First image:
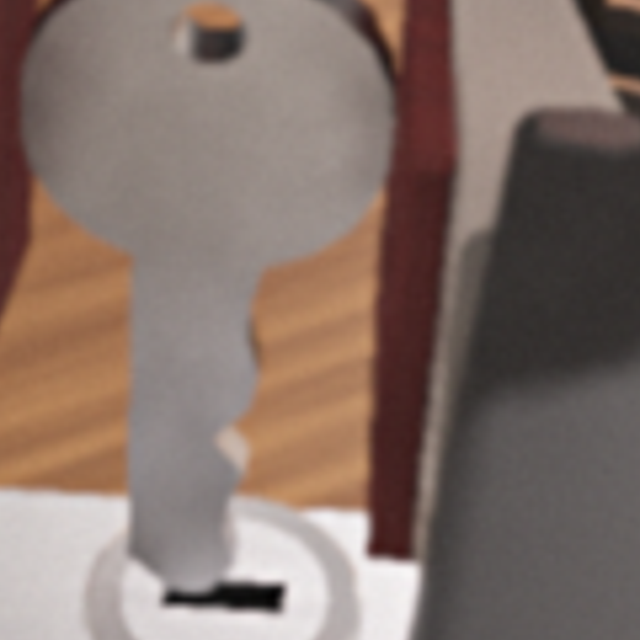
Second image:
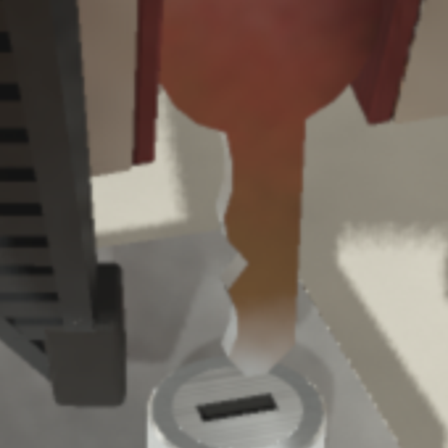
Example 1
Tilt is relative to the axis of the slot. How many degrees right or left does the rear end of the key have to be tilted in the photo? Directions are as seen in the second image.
2° right.
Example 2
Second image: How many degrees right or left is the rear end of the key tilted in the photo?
2° left.
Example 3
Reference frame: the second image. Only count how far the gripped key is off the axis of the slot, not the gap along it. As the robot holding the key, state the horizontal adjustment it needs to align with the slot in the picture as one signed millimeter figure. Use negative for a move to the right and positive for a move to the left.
+1.5 mm
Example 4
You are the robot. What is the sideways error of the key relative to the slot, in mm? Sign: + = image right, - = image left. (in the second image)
+1.5 mm
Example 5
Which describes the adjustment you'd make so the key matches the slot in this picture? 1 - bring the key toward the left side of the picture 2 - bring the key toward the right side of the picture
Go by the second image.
1
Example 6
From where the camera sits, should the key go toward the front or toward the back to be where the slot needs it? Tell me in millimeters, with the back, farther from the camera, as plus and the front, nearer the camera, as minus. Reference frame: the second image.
-2.5 mm
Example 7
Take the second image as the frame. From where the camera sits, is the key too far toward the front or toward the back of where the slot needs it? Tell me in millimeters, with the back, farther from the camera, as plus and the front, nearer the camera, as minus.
+2.5 mm
